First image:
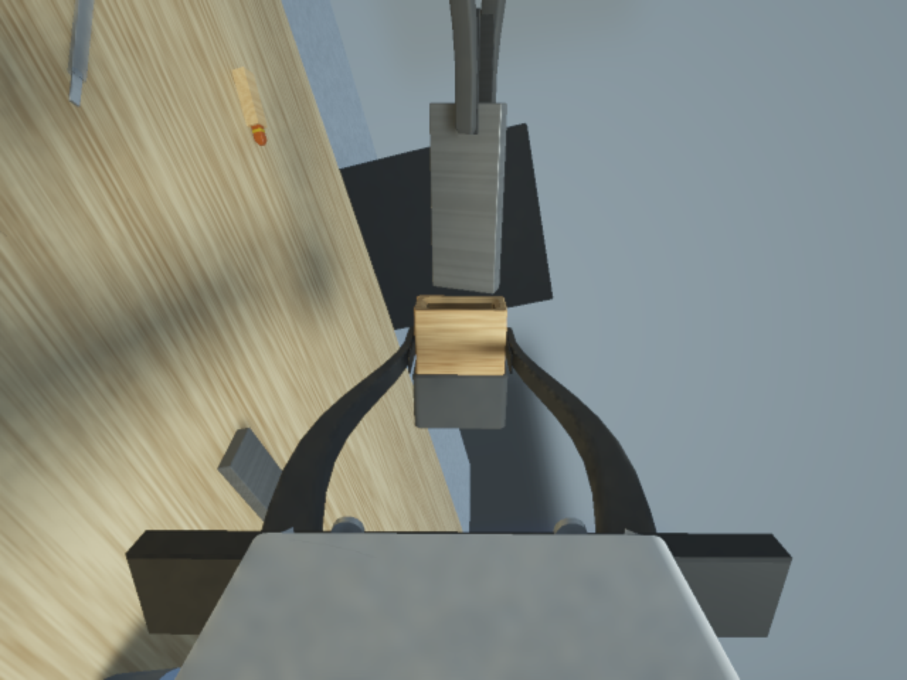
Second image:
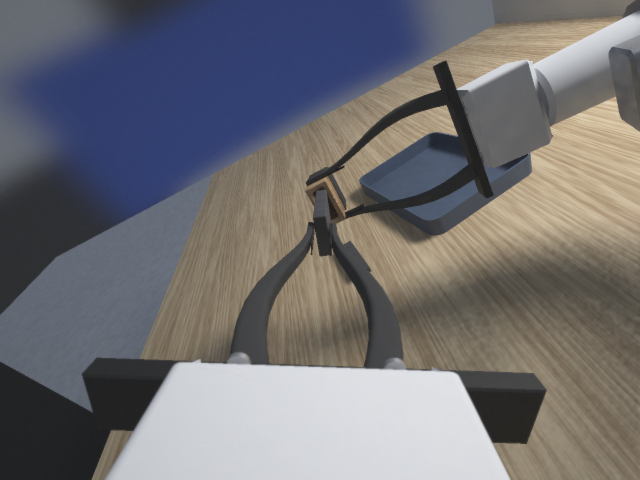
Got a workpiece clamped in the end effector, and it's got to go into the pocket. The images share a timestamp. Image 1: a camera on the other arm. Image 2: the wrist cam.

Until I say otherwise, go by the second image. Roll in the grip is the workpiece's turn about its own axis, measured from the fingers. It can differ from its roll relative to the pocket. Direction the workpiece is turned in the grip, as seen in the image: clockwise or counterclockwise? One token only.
counterclockwise

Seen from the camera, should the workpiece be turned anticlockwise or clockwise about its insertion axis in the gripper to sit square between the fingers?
Clockwise

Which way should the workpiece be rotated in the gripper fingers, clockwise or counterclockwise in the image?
Clockwise

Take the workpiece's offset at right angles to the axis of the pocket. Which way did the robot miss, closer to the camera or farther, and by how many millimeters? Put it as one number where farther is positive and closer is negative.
-1 mm

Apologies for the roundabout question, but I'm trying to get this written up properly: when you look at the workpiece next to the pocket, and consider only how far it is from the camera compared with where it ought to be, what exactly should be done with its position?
Move it farther from the camera

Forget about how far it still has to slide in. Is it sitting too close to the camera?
Yes

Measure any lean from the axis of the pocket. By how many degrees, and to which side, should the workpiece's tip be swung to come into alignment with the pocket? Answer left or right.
2 degrees, right

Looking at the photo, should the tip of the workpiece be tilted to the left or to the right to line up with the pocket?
To the right.

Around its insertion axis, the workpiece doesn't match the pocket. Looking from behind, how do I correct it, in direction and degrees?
Counter-clockwise by 19°

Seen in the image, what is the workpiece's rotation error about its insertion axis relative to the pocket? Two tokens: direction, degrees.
clockwise 19

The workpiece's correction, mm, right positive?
2 mm

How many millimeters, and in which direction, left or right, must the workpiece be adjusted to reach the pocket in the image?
2 mm, right
